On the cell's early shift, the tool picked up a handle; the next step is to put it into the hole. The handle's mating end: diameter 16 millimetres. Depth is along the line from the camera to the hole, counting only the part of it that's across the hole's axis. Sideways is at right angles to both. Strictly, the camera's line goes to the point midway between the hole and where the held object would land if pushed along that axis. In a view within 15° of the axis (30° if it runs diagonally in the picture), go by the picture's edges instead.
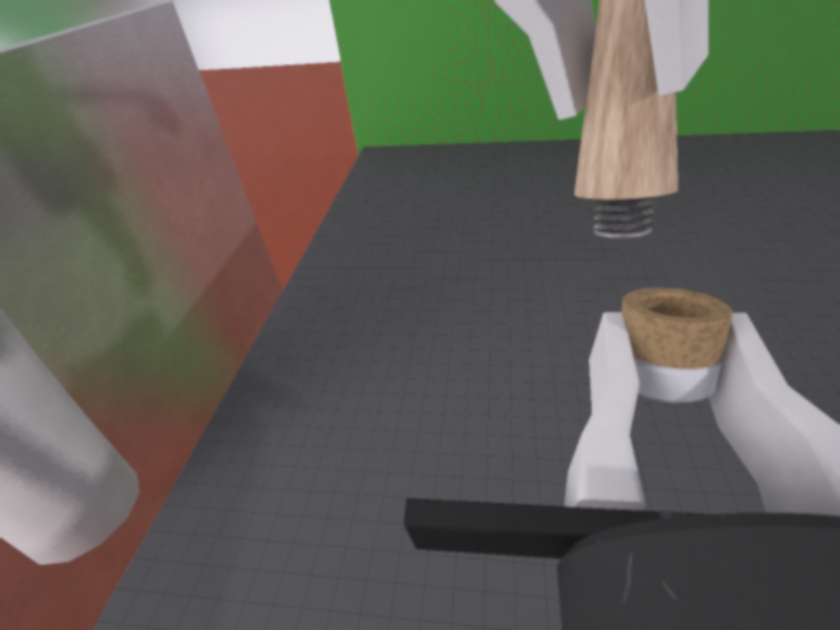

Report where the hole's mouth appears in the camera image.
[675, 303]
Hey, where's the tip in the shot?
[621, 232]
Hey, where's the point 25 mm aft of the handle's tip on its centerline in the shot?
[627, 141]
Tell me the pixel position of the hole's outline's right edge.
[710, 307]
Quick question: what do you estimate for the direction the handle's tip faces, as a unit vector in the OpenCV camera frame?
[0.09, 0.93, 0.35]
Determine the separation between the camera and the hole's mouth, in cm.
13.8 cm
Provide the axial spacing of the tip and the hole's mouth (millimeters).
16
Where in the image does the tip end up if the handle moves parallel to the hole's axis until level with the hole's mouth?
[615, 283]
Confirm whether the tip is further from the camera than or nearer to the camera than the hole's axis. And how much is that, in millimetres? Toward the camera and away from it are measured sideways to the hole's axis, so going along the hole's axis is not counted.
12 mm further
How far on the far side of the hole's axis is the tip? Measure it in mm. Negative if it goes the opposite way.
12
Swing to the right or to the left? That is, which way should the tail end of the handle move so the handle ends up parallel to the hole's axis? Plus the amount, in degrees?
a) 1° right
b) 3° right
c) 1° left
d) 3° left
b
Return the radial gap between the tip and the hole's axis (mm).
20
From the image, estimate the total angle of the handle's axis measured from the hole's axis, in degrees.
4
